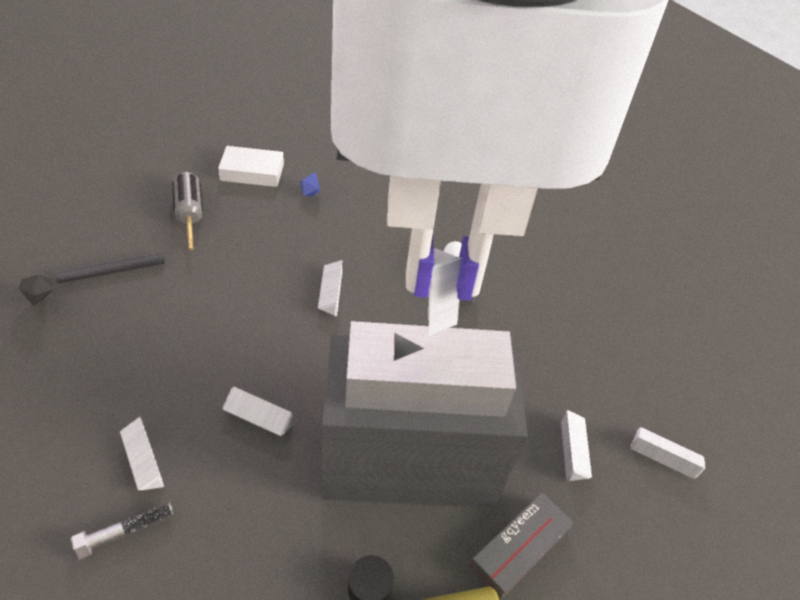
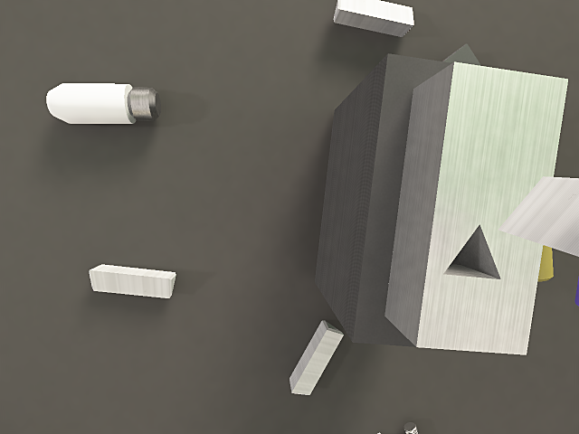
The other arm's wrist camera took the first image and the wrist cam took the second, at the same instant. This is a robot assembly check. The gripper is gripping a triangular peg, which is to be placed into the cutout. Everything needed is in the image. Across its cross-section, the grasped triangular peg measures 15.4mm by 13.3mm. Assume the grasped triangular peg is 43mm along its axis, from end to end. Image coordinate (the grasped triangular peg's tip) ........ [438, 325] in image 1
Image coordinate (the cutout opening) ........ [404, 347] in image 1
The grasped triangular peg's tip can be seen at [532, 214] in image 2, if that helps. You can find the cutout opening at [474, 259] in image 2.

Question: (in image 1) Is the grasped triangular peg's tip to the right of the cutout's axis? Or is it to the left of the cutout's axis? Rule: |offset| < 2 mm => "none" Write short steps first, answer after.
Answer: Tip at [438, 325], cutout at [404, 347]
Gap along the axis ≈ 19.1 mm
Pushed straight in, it lands at [433, 349]
Its miss has a component of 28.7 px right
Scale that way ≈ 2.02 px/mm
Offset = 28.7 / 2.02 = 14.2 mm
Answer: right
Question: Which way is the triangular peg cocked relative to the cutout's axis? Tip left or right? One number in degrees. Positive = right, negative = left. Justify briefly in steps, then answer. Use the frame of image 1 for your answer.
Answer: Tip at [438, 325]
30 mm back along its center line: [440, 278]
If it were straight, that would be at [446, 284]
The difference has a component of 7.0 px left
At about 2.25 px/mm, that's 7.0 / 2.25 = 3.1 mm
Its tail end leans asin(3.1 / 30) = 6° that way, so its tip points right
Answer: 6
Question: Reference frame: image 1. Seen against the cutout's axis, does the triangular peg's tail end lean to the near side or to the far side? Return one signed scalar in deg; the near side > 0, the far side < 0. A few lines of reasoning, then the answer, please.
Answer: Tip at [438, 325]
30 mm back along its center line: [440, 278]
If it were straight, that would be at [446, 284]
The difference has a component of 4.6 px to the far side
At about 1.67 px/mm, that's 4.6 / 1.67 = 2.8 mm
Its tail end leans asin(2.8 / 30) = 5° that way, so its tip points to the near side
Answer: -5
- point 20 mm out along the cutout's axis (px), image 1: [408, 322]
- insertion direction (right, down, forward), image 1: [-0.09, 0.65, 0.76]
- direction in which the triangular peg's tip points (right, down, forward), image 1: [0.00, 0.73, 0.69]
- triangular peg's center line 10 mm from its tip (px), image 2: [562, 220]
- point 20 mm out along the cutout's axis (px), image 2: [525, 275]
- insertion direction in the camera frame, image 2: [-0.09, -0.07, 0.99]
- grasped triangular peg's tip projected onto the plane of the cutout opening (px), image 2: [481, 210]
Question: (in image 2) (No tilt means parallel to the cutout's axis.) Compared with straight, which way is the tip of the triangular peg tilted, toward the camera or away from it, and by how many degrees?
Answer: Away from the camera, 6°
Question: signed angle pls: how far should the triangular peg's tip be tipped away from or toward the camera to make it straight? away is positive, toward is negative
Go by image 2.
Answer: -6°
